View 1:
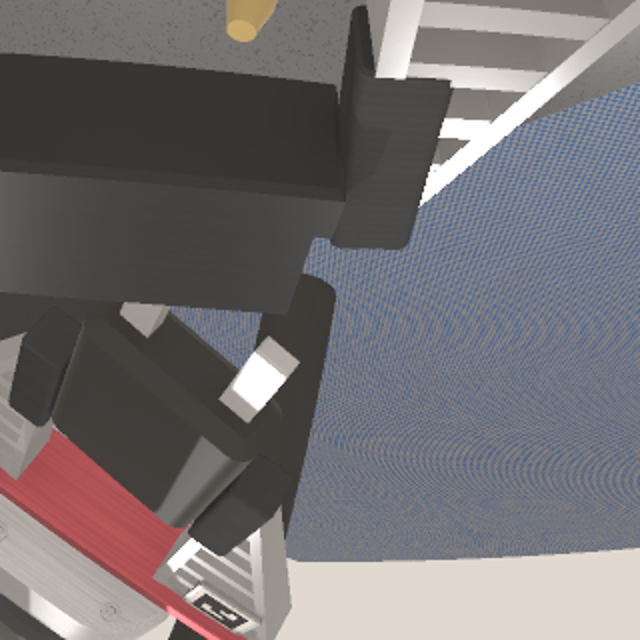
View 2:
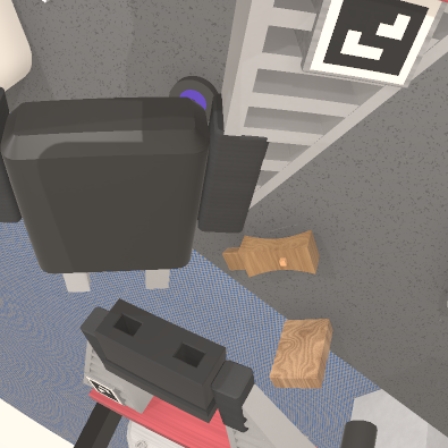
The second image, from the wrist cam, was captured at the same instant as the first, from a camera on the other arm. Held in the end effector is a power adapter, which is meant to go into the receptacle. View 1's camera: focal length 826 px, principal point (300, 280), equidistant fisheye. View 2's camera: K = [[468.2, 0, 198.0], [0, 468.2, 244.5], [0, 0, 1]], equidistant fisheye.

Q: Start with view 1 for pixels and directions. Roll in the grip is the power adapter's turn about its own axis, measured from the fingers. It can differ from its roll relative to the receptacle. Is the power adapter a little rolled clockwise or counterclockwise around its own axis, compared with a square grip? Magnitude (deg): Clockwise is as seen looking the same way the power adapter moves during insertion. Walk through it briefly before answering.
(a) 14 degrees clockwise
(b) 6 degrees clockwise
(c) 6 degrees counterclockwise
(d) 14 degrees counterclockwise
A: Across its tip, its midline runs from (152, 248) to (294, 368)
Square in the fingers, that would run from (147, 254) to (299, 362)
So it's rolled about 6° counterclockwise
Final answer: c

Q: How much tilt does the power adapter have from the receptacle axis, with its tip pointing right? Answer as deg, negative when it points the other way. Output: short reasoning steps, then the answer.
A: Tip at (222, 308)
50 mm back along its center line: (144, 435)
If it were straight, that would be at (195, 432)
The difference has a component of 50.9 px left
At about 4.95 px/mm, that's 50.9 / 4.95 = 10.3 mm
Its rear end leans asin(10.3 / 50) = 12° that way, so its tip points right
Final answer: +12

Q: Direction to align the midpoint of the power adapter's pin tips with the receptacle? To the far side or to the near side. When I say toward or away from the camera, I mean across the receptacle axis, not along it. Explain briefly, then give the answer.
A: View 1: tip at (222, 308), receptacle at (140, 258)
View 2: tip at (117, 285), receptacle at (157, 339)
Let g be the gap along the axis, d the offset away from view 1's camera, and s the offset to the right in view 1
s ≈ 12.4 mm
In view 1 it looks 6.9 mm out along the axis: 0.56 g - 0.83 d + 0.09 s = 6.9
In view 2 it looks 17.8 mm out along the axis: 0.51 g + 0.64 d + 0.57 s = 17.8
Solving: g = 16.1 mm, d = 3.9 mm
Final answer: Near side

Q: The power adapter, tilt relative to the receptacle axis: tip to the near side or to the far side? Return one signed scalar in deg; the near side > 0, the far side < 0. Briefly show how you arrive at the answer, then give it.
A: Tip at (222, 308)
50 mm back along its center line: (144, 435)
If it were straight, that would be at (195, 432)
The difference has a component of 11.8 px to the near side
At about 4.57 px/mm, that's 11.8 / 4.57 = 2.6 mm
Its rear end leans asin(2.6 / 50) = 3° that way, so its tip points to the far side
Final answer: -3

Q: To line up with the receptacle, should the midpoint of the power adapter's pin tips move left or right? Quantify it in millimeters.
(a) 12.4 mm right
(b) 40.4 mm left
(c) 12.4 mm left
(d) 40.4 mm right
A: c

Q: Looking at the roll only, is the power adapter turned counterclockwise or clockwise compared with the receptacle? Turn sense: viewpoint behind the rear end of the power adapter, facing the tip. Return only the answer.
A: Counterclockwise
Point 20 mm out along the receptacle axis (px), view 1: (136, 331)
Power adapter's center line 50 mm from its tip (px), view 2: (107, 164)
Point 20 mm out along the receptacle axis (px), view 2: (147, 302)
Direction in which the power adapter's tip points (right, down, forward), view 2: [-0.10, 0.54, 0.83]
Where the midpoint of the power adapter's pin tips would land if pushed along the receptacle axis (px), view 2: (128, 315)
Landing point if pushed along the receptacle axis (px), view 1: (236, 248)

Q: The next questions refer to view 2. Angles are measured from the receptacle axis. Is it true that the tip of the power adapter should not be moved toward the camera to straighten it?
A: No

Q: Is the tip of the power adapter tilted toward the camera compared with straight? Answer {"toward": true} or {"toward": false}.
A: {"toward": false}
